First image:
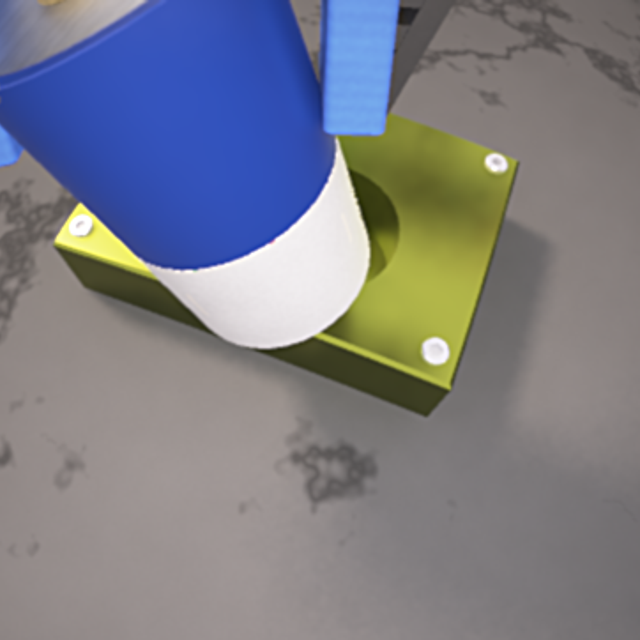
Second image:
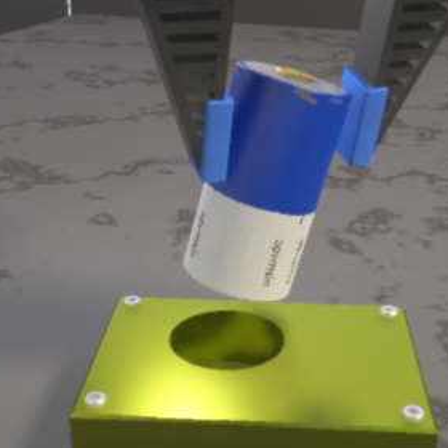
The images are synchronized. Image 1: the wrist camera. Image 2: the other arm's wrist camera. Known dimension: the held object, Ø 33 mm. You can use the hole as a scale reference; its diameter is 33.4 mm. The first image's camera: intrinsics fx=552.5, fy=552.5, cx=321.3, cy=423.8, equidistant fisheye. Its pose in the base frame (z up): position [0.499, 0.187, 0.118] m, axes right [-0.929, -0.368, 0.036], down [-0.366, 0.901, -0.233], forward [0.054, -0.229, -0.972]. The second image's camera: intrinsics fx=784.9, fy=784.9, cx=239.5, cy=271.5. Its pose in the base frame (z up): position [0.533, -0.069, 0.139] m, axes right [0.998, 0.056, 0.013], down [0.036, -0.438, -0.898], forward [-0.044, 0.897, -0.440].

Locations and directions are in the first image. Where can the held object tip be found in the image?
(276, 262)
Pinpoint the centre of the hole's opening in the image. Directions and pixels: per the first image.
(319, 223)
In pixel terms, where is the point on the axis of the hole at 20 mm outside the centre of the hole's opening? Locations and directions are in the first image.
(323, 161)
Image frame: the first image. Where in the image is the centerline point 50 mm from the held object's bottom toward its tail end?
(139, 44)
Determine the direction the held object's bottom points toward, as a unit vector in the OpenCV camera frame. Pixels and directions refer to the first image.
[0.23, 0.24, 0.94]
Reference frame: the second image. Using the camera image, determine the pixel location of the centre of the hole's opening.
(227, 338)
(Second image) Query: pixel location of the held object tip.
(236, 276)
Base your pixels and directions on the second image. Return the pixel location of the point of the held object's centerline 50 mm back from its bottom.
(283, 116)
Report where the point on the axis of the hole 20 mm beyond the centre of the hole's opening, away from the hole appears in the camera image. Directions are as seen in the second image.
(227, 276)
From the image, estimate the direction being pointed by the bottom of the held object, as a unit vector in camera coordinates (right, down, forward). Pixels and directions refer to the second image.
[-0.27, 0.90, 0.36]
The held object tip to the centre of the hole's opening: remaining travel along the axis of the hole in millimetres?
11.1 mm
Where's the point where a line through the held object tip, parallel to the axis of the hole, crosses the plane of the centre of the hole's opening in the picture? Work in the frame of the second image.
(235, 308)
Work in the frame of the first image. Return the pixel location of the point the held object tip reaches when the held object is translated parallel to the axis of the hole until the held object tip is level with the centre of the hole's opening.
(278, 291)
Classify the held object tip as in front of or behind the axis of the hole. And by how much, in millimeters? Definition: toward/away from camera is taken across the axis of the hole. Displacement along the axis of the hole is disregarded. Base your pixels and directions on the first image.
In front, 15.8 mm
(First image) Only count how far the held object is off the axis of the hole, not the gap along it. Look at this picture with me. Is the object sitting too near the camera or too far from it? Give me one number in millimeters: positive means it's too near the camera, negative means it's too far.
+15.8 mm
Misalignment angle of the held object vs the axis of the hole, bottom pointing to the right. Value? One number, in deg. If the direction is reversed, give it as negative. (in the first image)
15
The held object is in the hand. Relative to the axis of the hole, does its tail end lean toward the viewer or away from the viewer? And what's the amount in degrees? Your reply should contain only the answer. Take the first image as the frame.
Away, 1 degree
